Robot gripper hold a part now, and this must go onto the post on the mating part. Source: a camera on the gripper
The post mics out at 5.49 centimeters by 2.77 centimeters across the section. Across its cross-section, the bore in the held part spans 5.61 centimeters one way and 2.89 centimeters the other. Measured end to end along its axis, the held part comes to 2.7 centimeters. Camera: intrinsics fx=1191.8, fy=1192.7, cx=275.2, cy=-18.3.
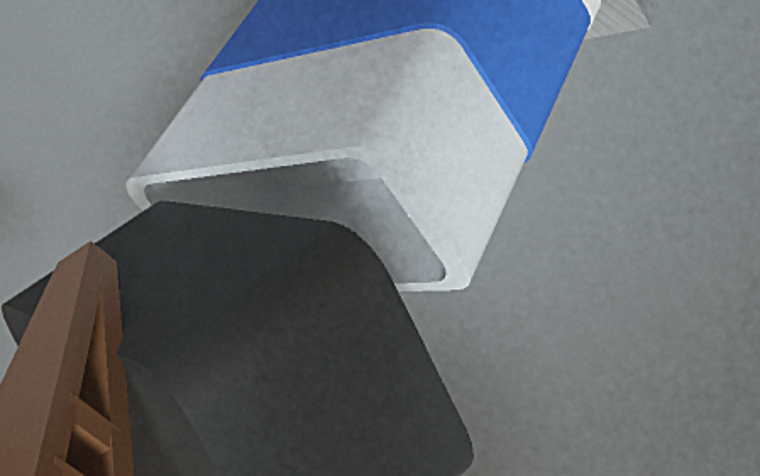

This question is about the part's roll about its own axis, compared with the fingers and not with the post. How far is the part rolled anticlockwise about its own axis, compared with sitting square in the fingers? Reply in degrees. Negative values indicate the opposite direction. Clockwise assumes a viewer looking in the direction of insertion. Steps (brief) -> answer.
Across its leading end, its midline runs from (237, 208) to (346, 422)
Square in the fingers, that would run from (249, 211) to (333, 415)
So it's rolled about 11° anticlockwise
Answer: +11
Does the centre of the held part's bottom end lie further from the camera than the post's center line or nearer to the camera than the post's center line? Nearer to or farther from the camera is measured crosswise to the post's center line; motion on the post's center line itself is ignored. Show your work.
Leading end at (292, 316), post at (284, 230)
Gap along the axis ≈ 18.8 mm
Pushed straight on, it lands at (352, 210)
Its miss has a component of 52.5 px nearer to the camera
Scale that way ≈ 3.75 px/mm
Offset = 52.5 / 3.75 = 14.0 mm
Answer: Nearer
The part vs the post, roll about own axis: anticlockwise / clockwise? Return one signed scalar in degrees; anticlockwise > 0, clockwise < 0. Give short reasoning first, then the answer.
Across its leading end, its midline runs from (237, 208) to (346, 422)
Matched to the post, that would run from (242, 209) to (341, 419)
So it's rolled about 5° anticlockwise
Answer: +5
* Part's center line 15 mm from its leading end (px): (201, 386)
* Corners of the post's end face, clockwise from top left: (116, 180), (377, 143), (481, 289), (213, 297)
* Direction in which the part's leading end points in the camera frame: [0.76, -0.44, 0.48]
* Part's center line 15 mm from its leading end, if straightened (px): (237, 414)
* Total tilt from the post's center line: 22°
